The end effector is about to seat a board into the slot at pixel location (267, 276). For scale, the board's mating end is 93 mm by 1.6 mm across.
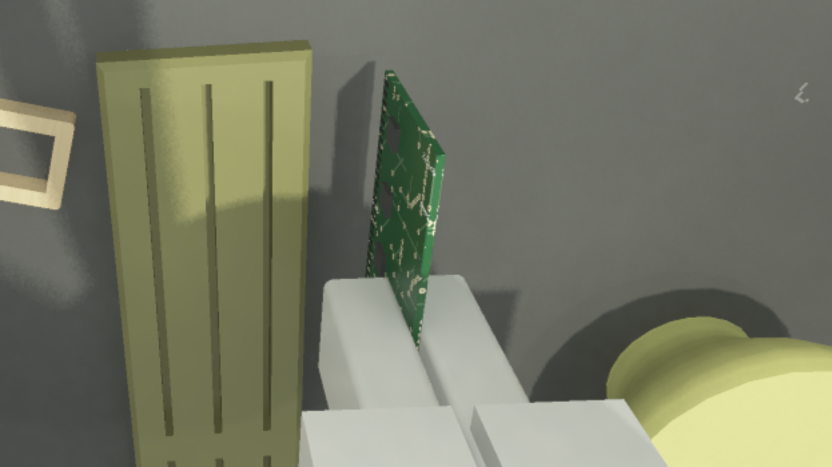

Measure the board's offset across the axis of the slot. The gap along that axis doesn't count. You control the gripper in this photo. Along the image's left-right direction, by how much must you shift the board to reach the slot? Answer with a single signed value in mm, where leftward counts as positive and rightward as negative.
+22.3 mm
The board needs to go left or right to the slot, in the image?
Left
